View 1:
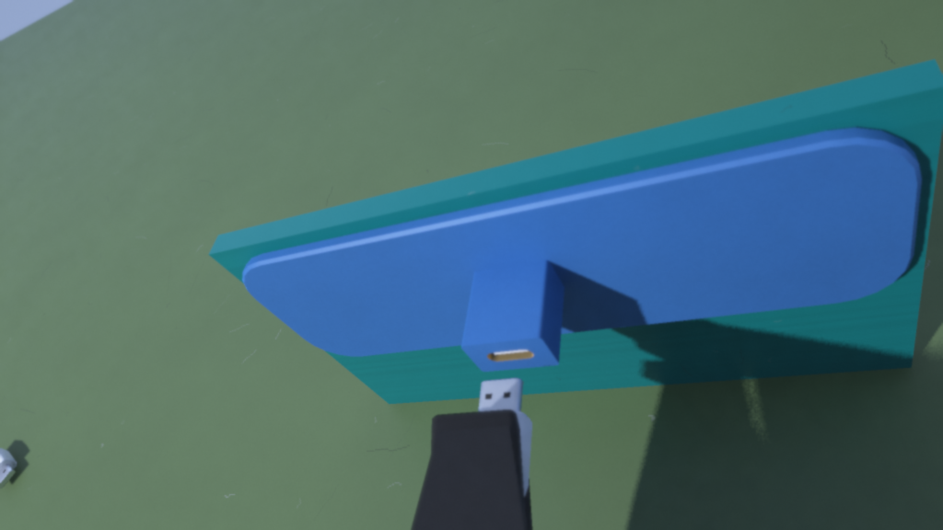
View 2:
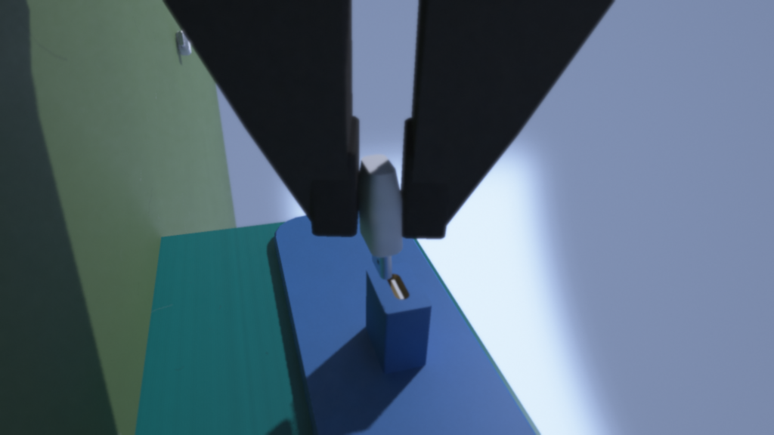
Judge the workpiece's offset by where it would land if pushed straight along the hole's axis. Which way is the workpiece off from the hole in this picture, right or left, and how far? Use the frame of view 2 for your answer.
Left, 3.5 mm
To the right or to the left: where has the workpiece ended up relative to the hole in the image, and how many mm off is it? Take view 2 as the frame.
To the left, 3.5 mm
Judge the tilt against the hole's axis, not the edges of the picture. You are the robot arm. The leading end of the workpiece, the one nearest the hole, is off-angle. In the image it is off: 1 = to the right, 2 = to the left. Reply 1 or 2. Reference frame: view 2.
1
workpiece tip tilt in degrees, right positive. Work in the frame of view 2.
3
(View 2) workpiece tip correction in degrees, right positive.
-3
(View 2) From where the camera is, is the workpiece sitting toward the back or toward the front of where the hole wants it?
back
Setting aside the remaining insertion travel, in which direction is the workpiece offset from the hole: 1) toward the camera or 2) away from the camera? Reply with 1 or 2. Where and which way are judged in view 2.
2
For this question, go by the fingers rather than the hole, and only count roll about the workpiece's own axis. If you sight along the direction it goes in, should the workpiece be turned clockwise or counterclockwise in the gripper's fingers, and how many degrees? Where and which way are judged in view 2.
Clockwise, 18 degrees
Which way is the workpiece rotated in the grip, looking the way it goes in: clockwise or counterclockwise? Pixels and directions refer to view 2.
counterclockwise
